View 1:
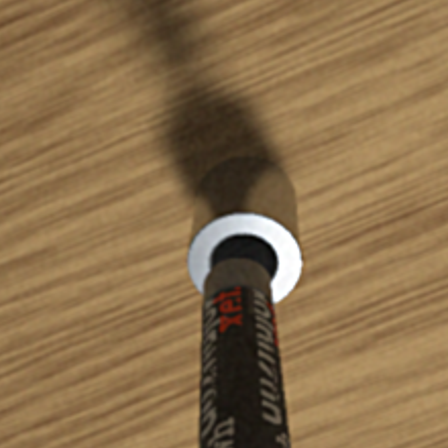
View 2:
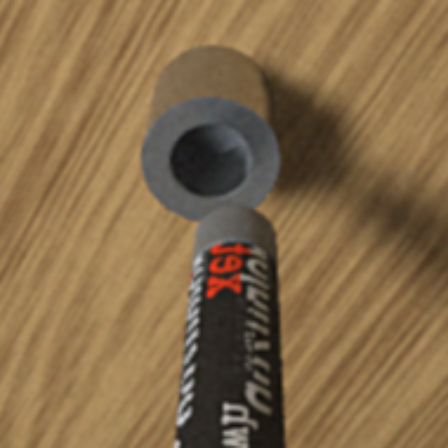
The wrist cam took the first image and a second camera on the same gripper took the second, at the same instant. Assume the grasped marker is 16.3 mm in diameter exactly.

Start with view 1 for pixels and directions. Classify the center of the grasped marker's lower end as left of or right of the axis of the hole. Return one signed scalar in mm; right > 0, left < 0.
-1.5
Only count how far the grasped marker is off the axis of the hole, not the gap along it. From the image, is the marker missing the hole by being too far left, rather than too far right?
Yes
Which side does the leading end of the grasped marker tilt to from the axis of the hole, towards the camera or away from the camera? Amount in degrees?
Away, 2°
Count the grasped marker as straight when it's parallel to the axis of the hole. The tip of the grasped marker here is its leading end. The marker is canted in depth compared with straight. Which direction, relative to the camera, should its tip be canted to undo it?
Toward the camera
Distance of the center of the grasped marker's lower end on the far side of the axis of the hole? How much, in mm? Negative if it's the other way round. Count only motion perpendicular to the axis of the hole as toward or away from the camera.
-7.8
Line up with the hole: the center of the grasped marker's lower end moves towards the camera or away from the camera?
Away
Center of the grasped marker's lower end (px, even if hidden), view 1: [237, 286]
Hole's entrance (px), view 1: [244, 263]
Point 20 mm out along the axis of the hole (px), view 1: [242, 308]
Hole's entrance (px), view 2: [210, 162]
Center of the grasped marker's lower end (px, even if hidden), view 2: [235, 238]
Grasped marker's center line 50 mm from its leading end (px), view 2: [230, 421]
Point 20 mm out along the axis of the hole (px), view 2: [208, 206]
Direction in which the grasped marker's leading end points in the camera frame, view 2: [0.02, -0.44, 0.90]
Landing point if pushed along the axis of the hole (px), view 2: [235, 186]
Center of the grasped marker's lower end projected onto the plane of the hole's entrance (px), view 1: [239, 237]
